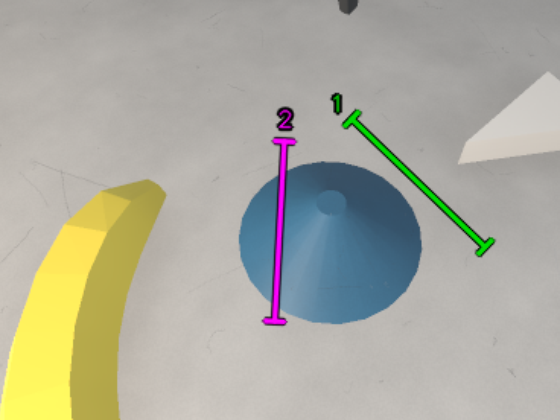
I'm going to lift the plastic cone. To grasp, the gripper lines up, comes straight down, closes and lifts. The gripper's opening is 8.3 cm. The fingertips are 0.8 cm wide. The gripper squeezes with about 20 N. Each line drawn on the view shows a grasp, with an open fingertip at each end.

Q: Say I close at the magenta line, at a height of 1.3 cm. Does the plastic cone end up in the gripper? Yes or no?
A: No
